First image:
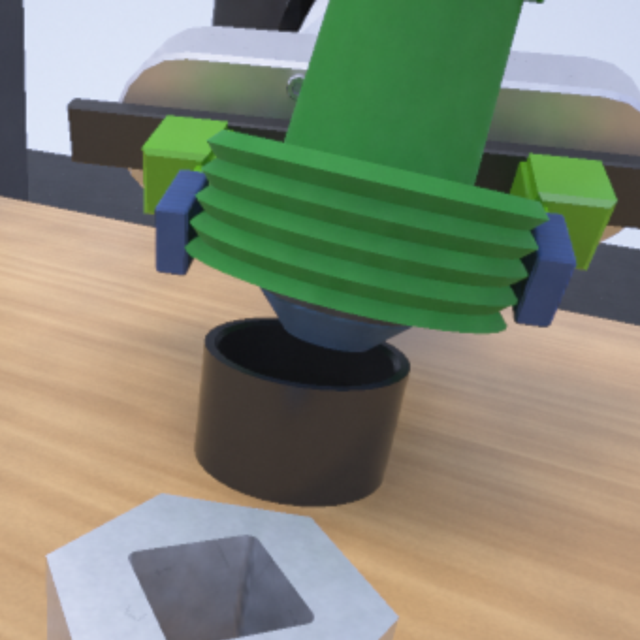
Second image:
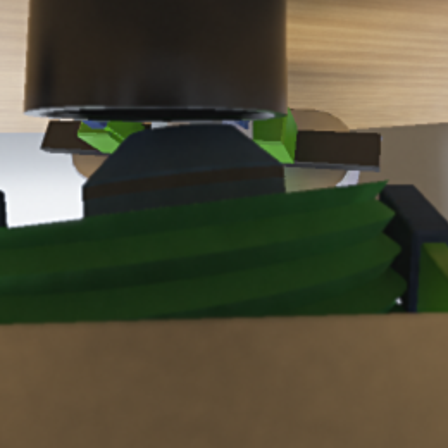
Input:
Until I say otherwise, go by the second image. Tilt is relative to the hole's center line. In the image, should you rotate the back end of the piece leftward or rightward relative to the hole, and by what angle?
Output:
Leftward, 5°
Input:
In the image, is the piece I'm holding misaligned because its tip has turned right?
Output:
No
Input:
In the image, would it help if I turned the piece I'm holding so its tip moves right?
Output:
Yes
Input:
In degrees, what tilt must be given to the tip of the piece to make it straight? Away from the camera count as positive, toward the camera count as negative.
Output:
-6°
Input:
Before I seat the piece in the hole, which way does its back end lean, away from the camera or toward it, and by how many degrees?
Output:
Toward the camera, by 6 degrees.
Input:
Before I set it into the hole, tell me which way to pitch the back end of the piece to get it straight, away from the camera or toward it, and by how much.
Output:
Away from the camera by 6°
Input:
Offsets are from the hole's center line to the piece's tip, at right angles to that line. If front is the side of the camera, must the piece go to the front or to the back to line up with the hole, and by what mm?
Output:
To the back, 1.8 mm.
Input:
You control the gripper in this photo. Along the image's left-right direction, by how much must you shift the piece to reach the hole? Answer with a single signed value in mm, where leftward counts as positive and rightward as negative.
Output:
+2.9 mm
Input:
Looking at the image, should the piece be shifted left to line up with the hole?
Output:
Yes
